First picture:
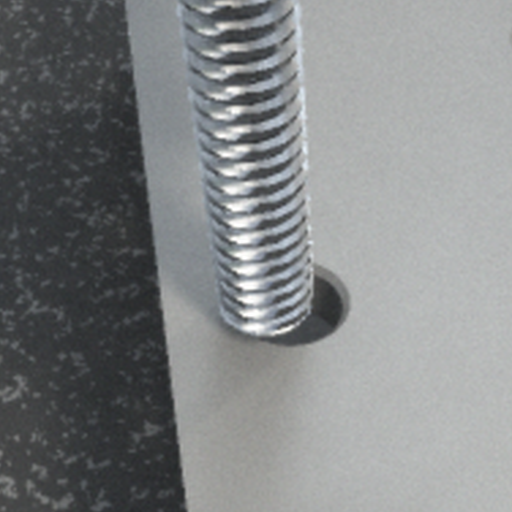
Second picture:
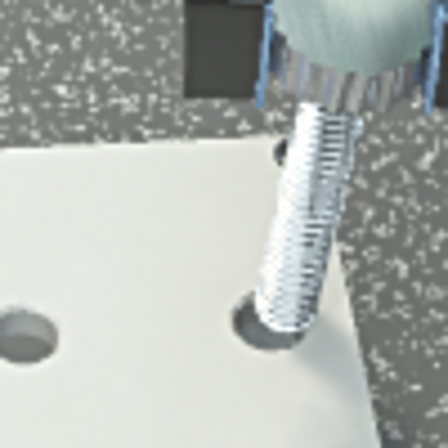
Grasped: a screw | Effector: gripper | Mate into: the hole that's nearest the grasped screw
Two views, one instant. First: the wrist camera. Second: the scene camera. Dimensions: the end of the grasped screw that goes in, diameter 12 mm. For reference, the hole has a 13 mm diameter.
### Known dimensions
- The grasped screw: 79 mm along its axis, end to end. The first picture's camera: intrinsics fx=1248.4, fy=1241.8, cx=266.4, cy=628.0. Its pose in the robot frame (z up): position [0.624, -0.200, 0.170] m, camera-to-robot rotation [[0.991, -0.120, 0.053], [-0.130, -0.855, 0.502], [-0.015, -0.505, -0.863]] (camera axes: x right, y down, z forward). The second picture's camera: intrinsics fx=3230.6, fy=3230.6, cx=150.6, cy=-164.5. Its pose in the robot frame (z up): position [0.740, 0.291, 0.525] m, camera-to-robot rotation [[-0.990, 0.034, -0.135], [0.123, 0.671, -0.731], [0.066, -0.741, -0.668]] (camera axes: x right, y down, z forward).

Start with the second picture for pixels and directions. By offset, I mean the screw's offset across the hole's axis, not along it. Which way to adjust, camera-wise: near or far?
Near.

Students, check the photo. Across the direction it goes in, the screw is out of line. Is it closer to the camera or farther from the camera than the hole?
Farther

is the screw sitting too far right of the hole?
yes

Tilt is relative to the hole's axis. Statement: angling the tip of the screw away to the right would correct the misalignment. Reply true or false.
true

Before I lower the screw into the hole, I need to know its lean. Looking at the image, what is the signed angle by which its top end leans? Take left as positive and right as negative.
-3°

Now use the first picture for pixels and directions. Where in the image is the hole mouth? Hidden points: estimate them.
(291, 302)

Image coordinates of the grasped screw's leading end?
(266, 304)

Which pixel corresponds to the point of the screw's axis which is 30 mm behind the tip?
(246, 91)

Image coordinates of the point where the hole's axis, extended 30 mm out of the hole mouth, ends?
(291, 91)

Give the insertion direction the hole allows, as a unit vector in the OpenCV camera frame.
[0.02, 0.50, 0.86]

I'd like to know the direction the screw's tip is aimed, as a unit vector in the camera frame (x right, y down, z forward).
[0.07, 0.50, 0.86]

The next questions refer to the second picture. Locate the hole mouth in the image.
(268, 320)

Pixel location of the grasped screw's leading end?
(285, 308)

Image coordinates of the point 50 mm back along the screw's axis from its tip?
(326, 127)

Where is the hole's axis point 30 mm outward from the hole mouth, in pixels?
(283, 214)

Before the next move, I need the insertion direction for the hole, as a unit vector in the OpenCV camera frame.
[-0.07, 0.74, 0.67]

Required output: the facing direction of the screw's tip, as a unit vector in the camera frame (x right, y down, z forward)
[-0.12, 0.74, 0.67]

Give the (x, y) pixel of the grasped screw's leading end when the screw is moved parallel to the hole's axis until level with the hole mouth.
(284, 313)

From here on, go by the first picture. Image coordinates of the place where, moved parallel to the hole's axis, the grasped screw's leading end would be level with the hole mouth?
(266, 313)
